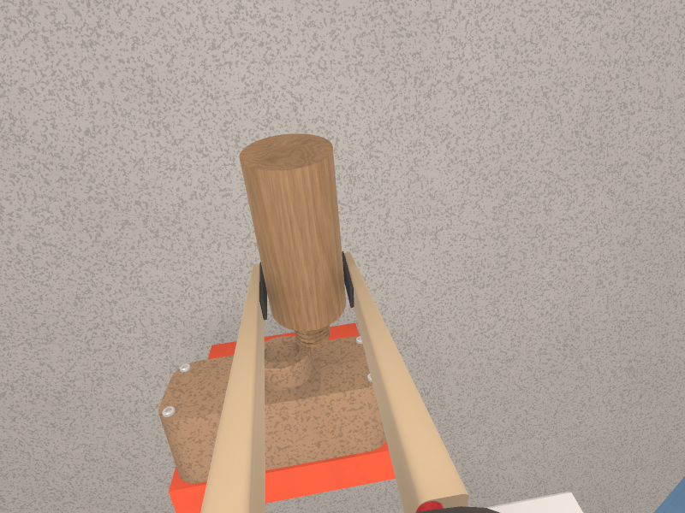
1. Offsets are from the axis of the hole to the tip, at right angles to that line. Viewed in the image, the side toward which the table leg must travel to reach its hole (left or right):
Left

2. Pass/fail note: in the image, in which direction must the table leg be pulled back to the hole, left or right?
Left

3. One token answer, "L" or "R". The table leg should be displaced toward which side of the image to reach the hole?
L

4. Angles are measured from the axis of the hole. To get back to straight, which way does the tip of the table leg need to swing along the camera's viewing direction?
Toward the camera

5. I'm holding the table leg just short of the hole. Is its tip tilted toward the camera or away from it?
Away from the camera.

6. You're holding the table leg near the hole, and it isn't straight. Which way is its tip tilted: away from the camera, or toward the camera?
away
